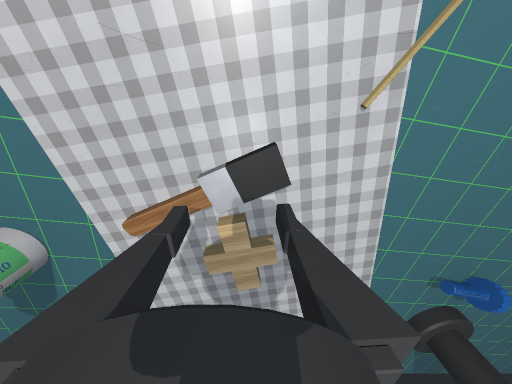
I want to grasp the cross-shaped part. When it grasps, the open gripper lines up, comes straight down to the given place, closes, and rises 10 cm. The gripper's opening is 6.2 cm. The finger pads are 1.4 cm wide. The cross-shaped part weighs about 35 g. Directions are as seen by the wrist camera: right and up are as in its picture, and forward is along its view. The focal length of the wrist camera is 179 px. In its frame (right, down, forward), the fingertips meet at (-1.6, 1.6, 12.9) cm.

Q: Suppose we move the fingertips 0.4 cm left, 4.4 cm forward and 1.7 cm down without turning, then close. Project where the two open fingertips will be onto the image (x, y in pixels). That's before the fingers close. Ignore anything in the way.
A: (202, 227) and (266, 225)

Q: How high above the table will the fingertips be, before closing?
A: 1.0 cm

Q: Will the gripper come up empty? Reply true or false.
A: false

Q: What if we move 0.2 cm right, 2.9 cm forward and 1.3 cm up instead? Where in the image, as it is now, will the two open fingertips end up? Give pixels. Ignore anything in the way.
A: (203, 196) and (274, 195)

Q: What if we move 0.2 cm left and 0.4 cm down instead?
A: (186, 221) and (272, 219)

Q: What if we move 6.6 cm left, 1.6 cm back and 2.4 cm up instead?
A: (73, 180) and (175, 178)

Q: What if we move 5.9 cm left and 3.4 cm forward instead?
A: (137, 210) and (207, 209)

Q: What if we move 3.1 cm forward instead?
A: (202, 210) and (272, 208)

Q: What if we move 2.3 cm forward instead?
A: (199, 211) and (272, 210)
